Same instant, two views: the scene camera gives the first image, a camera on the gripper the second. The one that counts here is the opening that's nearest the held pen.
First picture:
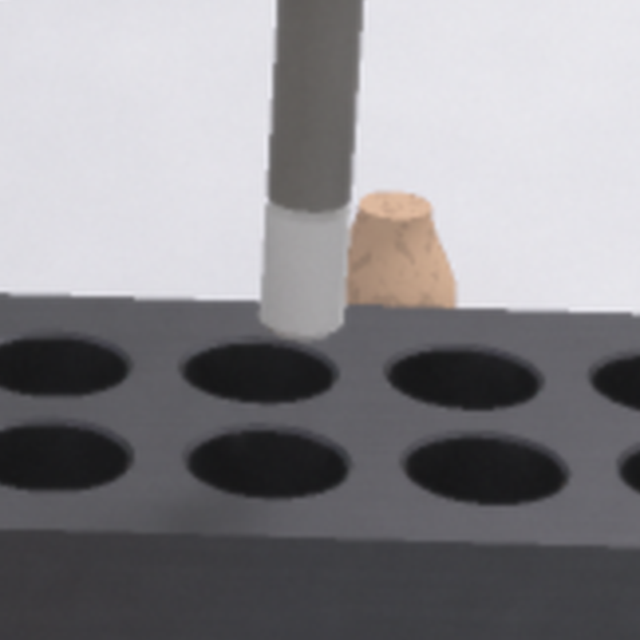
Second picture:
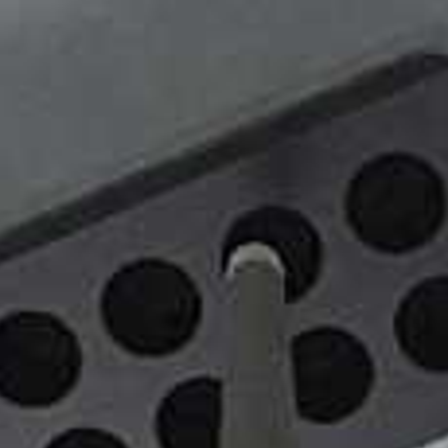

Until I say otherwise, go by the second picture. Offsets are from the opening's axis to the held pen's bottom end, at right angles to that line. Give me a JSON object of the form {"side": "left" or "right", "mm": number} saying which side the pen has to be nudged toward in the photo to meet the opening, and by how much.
{"side": "right", "mm": 2.7}
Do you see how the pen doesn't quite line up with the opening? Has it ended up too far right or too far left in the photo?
It's ended up too far left.
